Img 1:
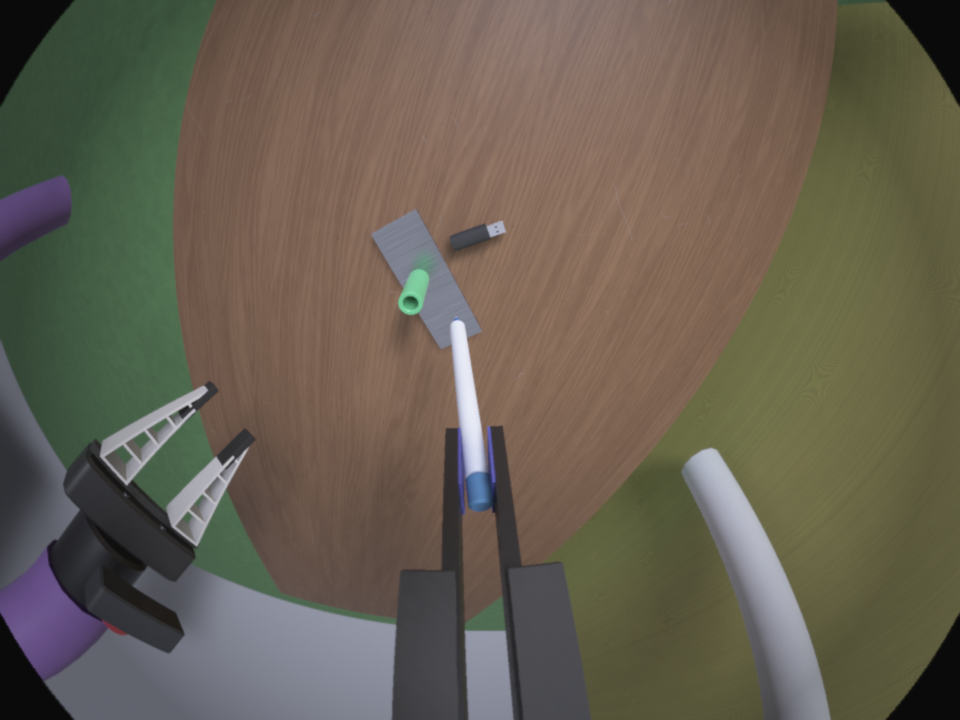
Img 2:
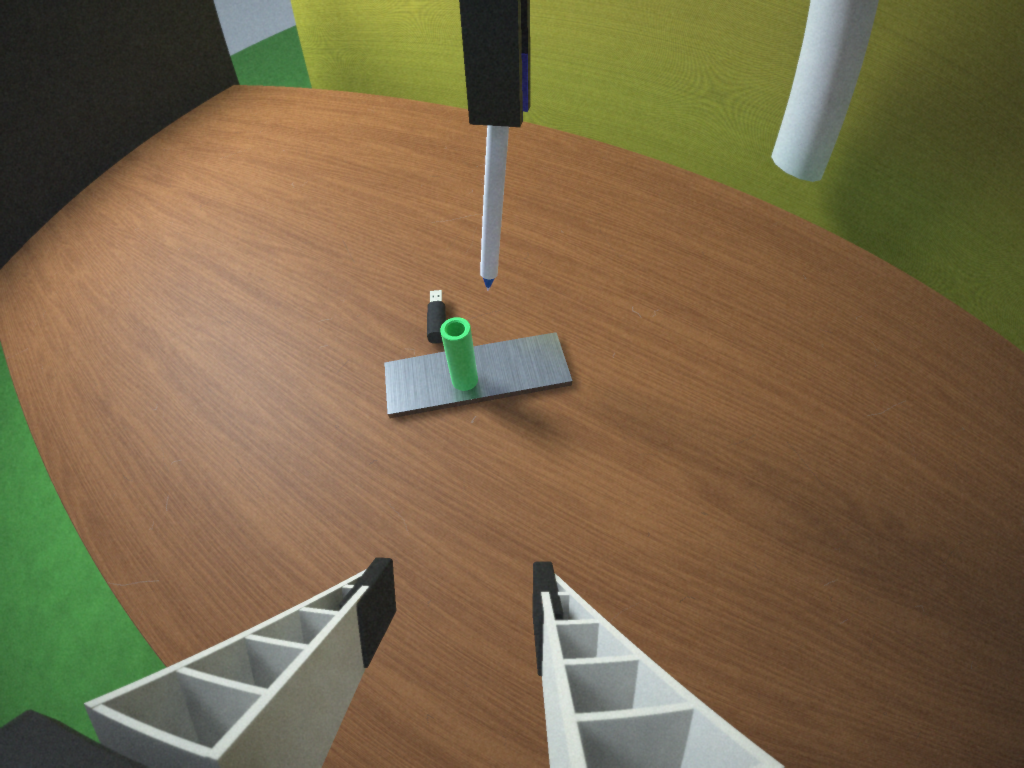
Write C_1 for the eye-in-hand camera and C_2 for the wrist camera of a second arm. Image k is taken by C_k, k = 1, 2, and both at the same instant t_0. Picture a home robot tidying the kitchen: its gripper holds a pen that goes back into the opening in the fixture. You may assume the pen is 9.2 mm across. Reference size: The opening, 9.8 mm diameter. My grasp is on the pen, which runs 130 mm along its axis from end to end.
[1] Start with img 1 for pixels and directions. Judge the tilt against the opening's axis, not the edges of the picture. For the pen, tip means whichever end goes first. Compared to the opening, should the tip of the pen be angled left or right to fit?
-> Right.

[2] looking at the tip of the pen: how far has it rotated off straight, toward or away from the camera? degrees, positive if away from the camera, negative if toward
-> -3.8°

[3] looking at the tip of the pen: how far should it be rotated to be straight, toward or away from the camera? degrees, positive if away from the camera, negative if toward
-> +3.8°

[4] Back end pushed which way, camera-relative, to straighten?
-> Toward the camera.

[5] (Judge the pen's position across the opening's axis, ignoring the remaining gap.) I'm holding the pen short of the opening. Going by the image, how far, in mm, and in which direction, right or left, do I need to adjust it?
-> 30 mm, left

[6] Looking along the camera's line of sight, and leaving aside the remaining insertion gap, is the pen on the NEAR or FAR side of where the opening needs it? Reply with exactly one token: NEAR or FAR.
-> FAR
